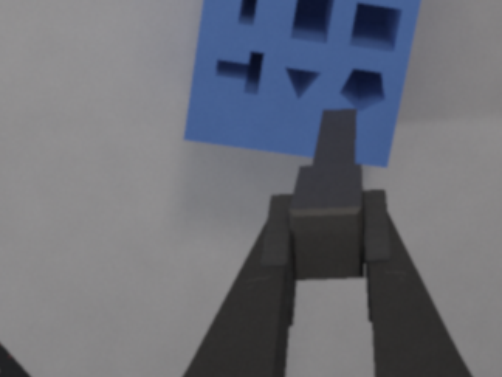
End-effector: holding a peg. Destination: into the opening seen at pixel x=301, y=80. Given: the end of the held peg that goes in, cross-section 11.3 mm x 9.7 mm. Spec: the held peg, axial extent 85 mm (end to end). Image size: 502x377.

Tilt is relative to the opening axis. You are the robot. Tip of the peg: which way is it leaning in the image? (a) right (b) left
a
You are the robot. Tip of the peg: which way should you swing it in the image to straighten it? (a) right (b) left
b
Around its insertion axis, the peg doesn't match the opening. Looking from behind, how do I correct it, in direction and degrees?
Clockwise by 13°
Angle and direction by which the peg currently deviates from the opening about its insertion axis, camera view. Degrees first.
13° counterclockwise
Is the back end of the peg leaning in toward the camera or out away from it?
toward
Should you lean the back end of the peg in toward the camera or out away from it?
away
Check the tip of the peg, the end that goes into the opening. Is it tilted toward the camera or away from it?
Away from it
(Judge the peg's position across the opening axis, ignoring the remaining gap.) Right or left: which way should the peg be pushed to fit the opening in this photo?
It should be pushed to the left.
